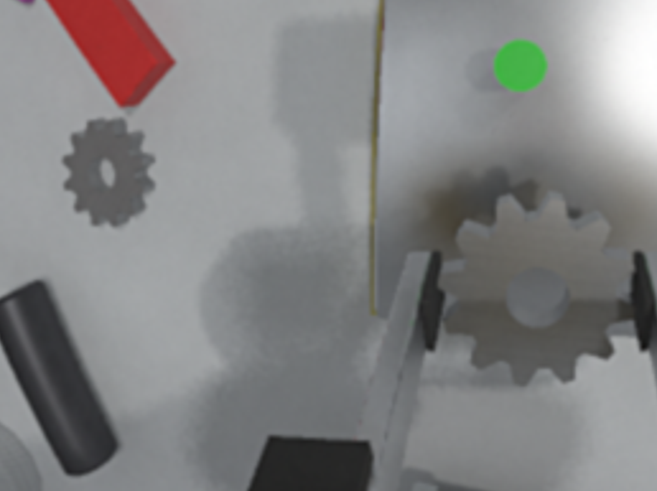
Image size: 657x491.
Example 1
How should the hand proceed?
Shift the gripped gear 3.5 mm left and 44.8 mm up in the image. Then push it straight on.

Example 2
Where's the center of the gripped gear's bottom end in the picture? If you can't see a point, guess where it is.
[536, 284]

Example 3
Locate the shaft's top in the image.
[520, 65]

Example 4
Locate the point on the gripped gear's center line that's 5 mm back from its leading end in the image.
[537, 292]

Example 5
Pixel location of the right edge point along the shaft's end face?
[547, 65]

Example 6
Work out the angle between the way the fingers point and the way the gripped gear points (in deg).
16

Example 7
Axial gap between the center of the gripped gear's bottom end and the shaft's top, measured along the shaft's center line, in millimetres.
Can't tell exactly from nearly end-on: roughly 3 to 18 mm. A look from the side would help.

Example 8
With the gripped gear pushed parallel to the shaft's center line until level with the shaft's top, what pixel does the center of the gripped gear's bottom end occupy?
[536, 266]
